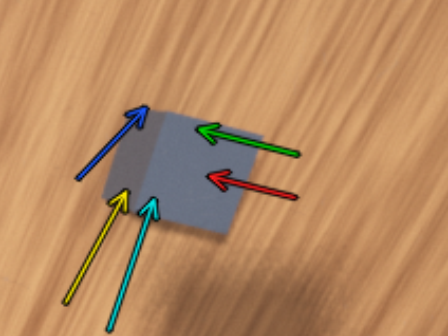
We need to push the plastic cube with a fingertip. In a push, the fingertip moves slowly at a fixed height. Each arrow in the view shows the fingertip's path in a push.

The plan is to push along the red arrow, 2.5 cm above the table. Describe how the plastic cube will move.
It slides along with almost no turn.
